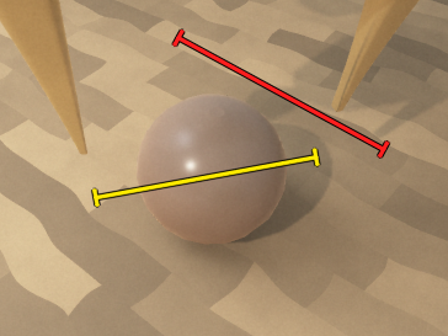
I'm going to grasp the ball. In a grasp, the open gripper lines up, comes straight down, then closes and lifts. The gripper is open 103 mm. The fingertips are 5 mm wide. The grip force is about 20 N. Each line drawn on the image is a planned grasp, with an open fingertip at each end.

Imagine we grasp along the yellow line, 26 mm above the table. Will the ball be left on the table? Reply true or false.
false
